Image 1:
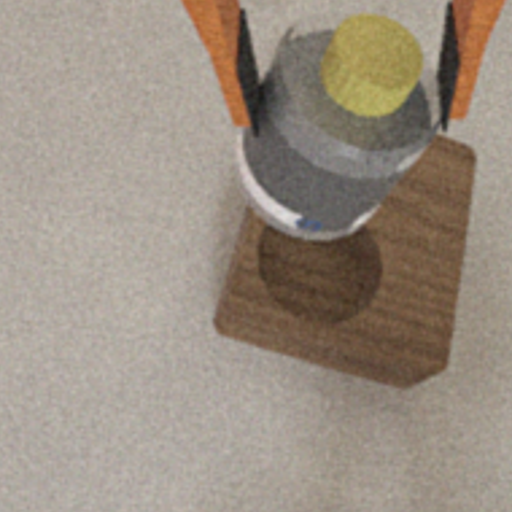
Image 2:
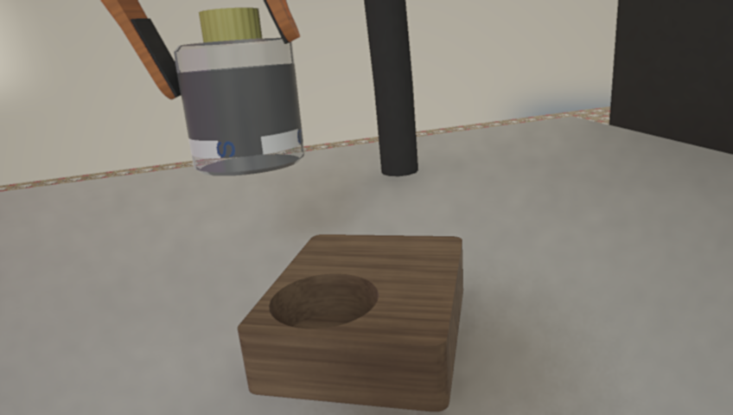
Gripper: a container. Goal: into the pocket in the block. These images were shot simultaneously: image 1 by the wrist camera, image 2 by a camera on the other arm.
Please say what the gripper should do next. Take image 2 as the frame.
Swing the container's rear end 3° towards the camera, pivoting on its bottom. Shift the container 23.9 mm right and 7.1 mm towards the camera. Then push it straight in.
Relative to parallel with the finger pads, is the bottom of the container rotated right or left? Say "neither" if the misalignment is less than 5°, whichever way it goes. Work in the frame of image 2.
Left
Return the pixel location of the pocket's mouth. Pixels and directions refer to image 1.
(321, 260)
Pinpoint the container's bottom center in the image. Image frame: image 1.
(307, 172)
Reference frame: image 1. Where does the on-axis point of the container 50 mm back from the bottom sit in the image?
(362, 78)
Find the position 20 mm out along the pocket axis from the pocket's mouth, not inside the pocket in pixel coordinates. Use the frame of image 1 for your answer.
(336, 242)
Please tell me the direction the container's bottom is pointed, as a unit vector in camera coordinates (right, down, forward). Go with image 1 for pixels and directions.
[-0.32, 0.51, 0.79]
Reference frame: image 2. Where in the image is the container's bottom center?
(250, 164)
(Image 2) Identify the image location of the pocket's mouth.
(324, 298)
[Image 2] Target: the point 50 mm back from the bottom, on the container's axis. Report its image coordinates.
(233, 43)
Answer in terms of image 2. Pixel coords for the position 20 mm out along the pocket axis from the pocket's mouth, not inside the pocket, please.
(319, 259)
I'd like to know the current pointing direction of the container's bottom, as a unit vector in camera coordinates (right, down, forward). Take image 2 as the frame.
[0.08, 0.96, 0.29]
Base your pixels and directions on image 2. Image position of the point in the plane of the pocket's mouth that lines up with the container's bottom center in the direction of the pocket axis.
(272, 299)
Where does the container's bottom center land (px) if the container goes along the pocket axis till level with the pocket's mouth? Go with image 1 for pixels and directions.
(258, 248)
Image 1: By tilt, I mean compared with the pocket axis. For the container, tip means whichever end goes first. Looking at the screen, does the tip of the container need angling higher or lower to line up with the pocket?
Higher
